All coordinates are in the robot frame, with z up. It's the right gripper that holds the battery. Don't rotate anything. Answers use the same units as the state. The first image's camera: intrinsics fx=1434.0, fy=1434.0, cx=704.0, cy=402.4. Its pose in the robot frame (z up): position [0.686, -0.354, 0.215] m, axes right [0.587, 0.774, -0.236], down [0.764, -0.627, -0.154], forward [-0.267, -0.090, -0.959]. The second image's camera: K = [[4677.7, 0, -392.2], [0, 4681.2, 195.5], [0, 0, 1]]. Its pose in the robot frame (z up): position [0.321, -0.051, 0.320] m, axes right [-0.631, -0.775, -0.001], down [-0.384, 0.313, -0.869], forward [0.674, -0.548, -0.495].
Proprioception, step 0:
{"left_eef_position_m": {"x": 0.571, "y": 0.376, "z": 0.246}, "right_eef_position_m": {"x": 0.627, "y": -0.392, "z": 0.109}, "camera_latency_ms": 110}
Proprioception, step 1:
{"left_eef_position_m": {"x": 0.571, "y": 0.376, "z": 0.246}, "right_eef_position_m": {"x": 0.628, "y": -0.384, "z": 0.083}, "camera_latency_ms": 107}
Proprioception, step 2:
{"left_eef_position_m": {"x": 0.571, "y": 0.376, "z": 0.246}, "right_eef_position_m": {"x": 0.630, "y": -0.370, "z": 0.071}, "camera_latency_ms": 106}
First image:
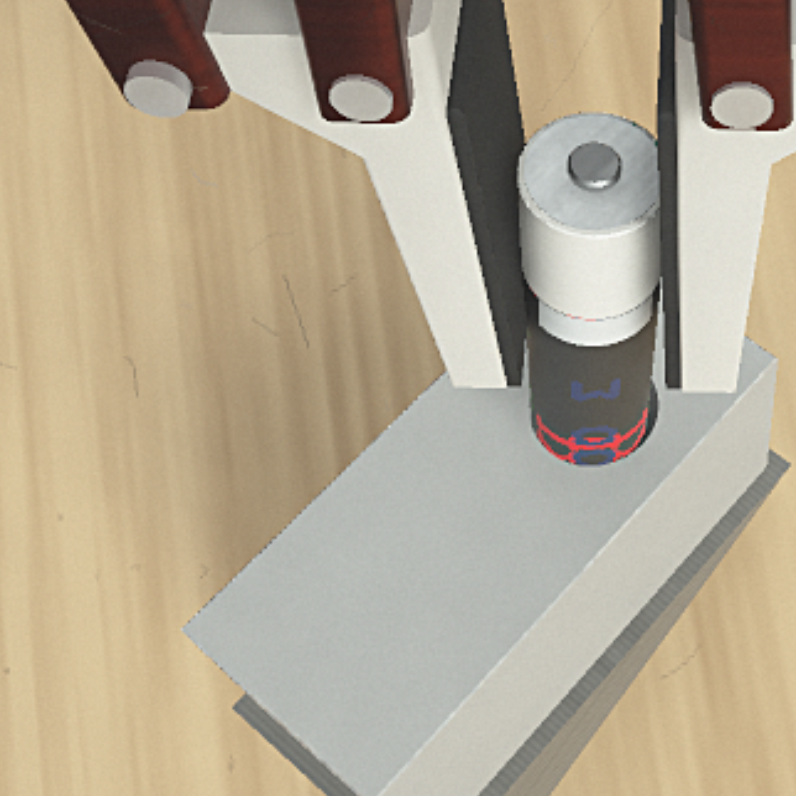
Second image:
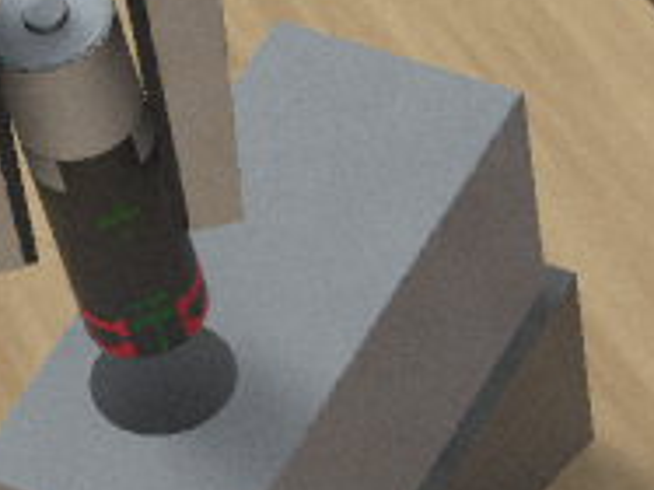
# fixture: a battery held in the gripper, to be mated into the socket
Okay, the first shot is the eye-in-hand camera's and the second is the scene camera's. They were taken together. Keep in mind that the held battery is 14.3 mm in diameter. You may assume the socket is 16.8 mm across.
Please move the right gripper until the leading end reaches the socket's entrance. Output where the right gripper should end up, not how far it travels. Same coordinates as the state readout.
{"x": 0.627, "y": -0.370, "z": 0.063}

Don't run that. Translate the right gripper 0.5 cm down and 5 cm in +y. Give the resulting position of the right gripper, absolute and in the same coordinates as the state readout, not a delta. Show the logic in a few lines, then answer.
Now at {"x": 0.630, "y": -0.370, "z": 0.071}
Move by {"x": 0.000, "y": 0.050, "z": -0.005}
x: 0.630 + 0.000 = 0.630
y: -0.370 + 0.050 = -0.320
z: 0.071 - 0.005 = 0.066
Answer: {"x": 0.630, "y": -0.320, "z": 0.066}

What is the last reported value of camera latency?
106 ms

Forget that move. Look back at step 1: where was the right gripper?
{"x": 0.628, "y": -0.384, "z": 0.083}

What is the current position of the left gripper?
{"x": 0.571, "y": 0.376, "z": 0.246}
